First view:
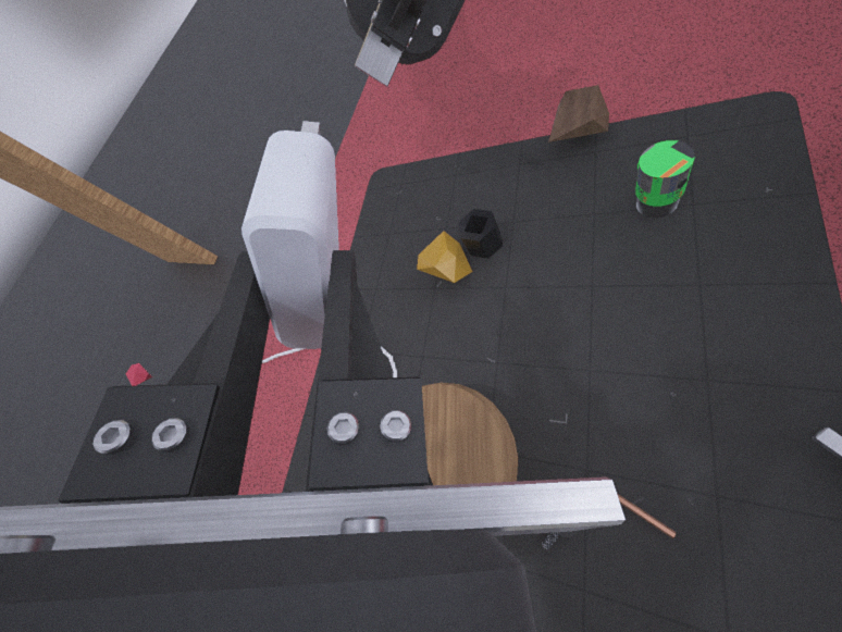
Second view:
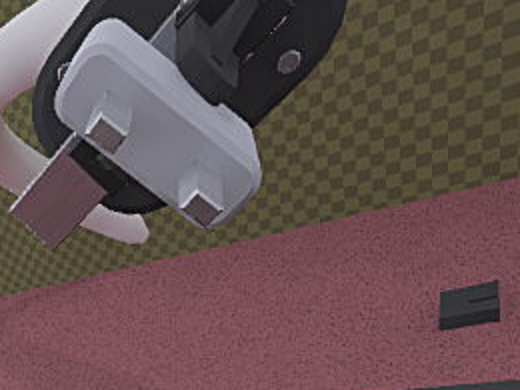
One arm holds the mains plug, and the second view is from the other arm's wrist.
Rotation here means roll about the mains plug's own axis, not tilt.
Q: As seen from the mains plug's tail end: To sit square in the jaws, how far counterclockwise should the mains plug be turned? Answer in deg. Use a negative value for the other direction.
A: +5
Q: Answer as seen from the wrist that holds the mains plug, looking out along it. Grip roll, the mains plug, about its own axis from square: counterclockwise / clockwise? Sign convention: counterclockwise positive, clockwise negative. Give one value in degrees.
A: -5
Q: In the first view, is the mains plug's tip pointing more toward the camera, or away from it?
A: away
